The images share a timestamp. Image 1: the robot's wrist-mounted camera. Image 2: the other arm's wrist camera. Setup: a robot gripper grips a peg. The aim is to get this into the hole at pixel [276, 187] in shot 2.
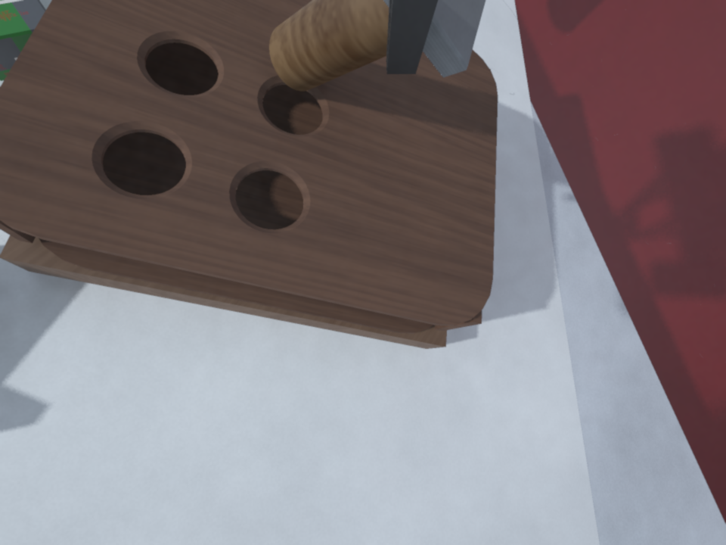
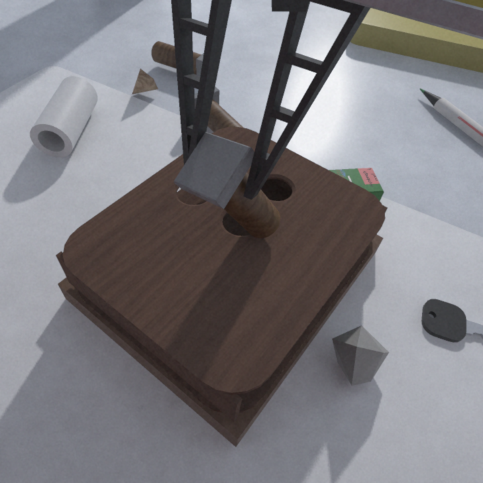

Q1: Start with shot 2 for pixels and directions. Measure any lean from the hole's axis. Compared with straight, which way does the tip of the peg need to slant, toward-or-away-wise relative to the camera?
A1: Toward the camera
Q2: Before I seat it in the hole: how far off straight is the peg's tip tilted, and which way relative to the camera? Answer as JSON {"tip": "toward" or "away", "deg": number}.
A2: {"tip": "away", "deg": 20}
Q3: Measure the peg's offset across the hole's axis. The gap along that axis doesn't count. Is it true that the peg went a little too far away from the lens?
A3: No
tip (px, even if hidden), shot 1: [292, 60]
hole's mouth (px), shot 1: [182, 63]
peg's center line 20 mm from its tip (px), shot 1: [336, 34]
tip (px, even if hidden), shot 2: [265, 223]
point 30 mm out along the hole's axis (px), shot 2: [284, 141]
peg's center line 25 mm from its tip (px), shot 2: [242, 199]
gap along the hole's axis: 4 mm
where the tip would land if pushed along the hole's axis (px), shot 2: [264, 228]
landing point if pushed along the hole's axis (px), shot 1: [290, 70]
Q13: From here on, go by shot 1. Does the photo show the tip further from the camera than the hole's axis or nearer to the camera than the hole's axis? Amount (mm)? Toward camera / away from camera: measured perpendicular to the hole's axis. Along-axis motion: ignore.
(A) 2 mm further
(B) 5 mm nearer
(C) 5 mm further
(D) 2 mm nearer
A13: C
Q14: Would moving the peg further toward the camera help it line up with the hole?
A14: Yes
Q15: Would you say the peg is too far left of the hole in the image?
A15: No
